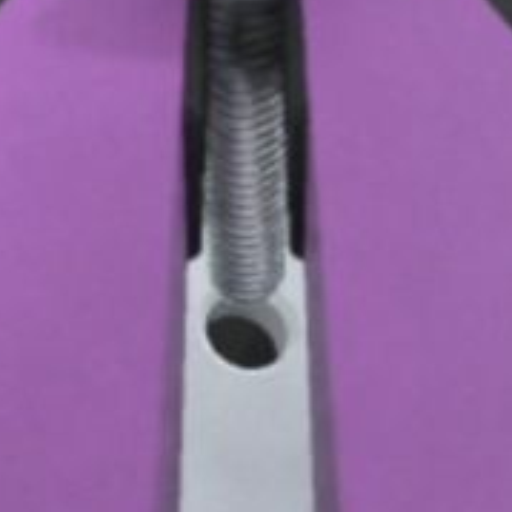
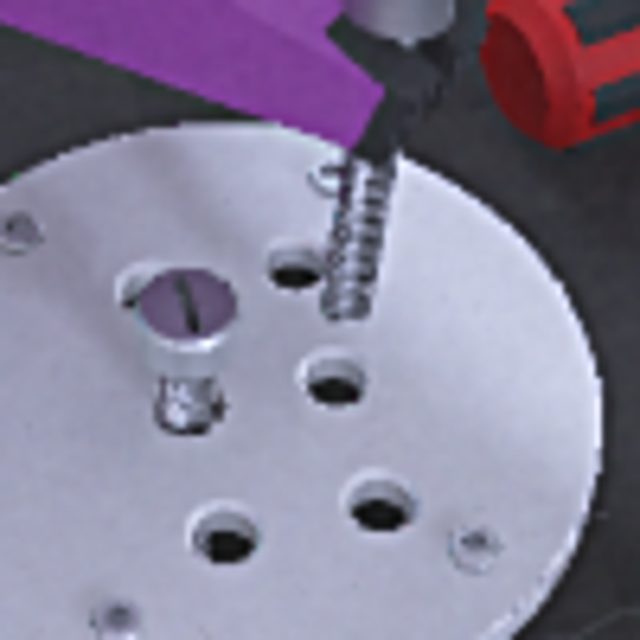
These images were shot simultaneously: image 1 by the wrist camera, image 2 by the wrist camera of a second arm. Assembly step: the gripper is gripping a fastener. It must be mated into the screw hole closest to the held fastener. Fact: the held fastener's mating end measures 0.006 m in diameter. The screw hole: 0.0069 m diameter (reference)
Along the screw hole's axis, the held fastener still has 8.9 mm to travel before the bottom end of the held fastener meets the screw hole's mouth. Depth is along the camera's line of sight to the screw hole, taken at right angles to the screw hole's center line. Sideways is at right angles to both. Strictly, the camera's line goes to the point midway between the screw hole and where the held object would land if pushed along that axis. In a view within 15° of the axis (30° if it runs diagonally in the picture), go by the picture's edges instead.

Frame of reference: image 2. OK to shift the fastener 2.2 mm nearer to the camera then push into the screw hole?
Not yet. Tilt the fastener's back end 4.2° to the left and 11.8° nearer to the camera, pivoting on its bottom. Then make that move, and slide it straight in.
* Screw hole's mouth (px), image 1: [249, 325]
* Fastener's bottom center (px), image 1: [246, 273]
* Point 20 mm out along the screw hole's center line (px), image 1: [309, 190]
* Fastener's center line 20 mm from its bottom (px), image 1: [245, 122]
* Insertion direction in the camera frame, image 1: [-0.21, 0.64, 0.74]
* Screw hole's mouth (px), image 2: [336, 376]
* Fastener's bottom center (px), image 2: [344, 310]
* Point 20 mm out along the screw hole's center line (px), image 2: [345, 260]
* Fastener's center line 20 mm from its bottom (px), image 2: [369, 164]
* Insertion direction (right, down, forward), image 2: [-0.01, 0.71, 0.71]
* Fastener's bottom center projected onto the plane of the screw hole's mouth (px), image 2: [340, 360]
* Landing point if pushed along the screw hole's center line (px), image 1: [222, 329]
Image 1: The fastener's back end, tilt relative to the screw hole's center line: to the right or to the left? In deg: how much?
11.3° left
